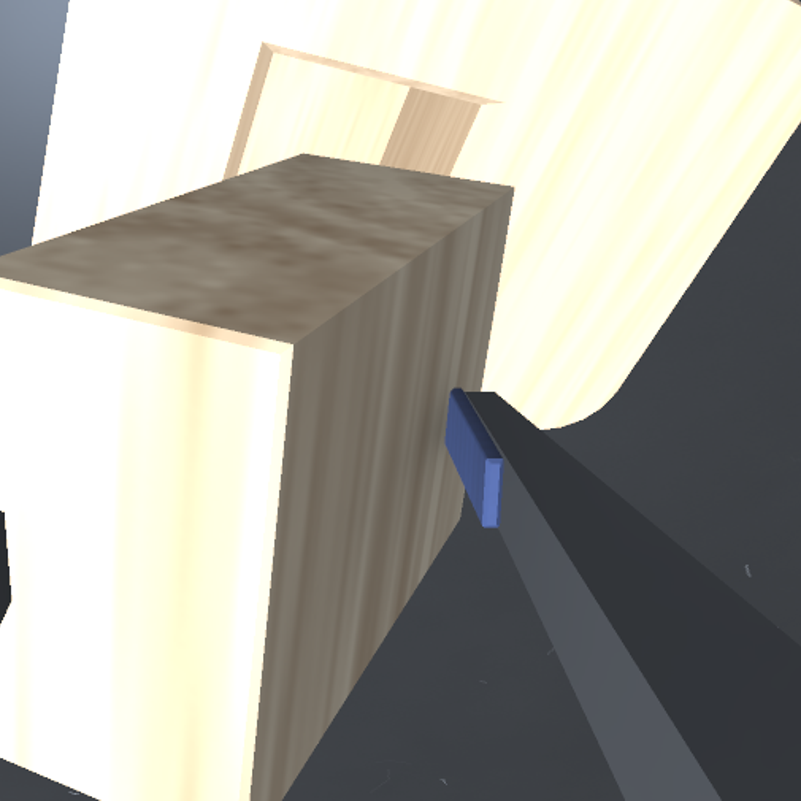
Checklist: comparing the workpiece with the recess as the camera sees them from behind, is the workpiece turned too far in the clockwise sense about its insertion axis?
No

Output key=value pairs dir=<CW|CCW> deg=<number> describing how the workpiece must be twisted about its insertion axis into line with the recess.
dir=CW deg=15

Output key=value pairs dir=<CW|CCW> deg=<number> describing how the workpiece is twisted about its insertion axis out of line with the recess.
dir=CCW deg=15

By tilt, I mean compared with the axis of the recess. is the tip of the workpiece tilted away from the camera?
yes

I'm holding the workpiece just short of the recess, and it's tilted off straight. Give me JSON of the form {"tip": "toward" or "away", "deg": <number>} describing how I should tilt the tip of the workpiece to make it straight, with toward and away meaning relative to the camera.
{"tip": "toward", "deg": 26}

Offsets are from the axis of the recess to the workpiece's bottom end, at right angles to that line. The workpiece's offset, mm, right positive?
6.1 mm

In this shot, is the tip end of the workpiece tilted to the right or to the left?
It's tilted to the right.

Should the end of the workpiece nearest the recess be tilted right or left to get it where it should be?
left
